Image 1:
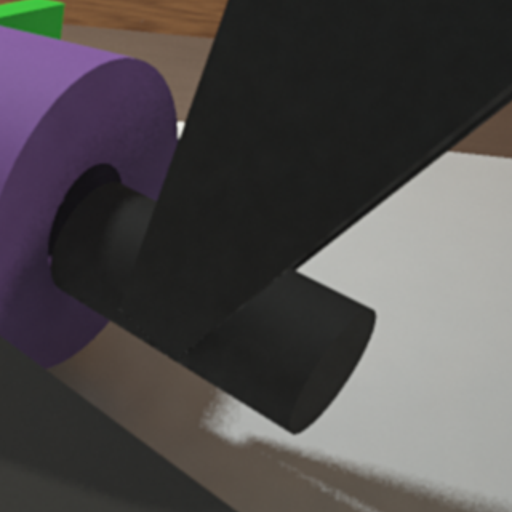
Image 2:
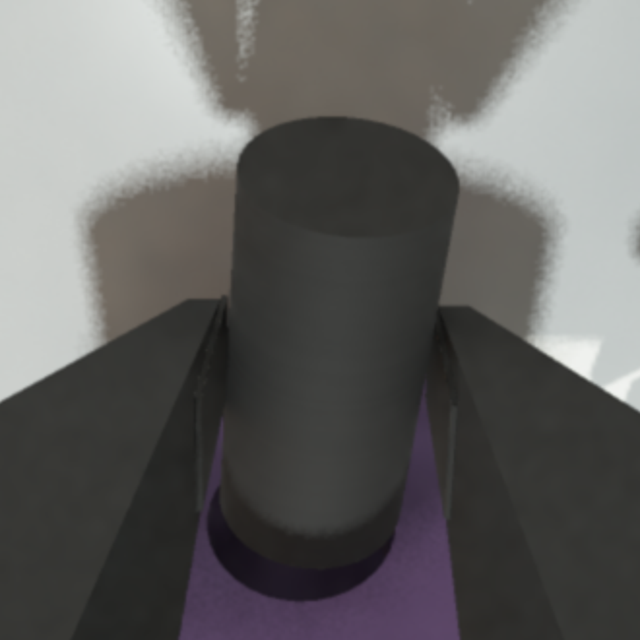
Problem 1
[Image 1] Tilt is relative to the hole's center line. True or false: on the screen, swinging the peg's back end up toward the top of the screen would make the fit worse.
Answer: False
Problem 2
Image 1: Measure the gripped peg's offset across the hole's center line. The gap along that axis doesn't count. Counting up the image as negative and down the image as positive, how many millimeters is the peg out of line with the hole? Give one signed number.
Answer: +2.1 mm
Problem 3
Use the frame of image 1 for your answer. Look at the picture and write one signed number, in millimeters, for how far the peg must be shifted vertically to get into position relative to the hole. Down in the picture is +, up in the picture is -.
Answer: -2.1 mm
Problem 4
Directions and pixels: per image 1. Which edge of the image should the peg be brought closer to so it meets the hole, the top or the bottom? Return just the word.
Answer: top
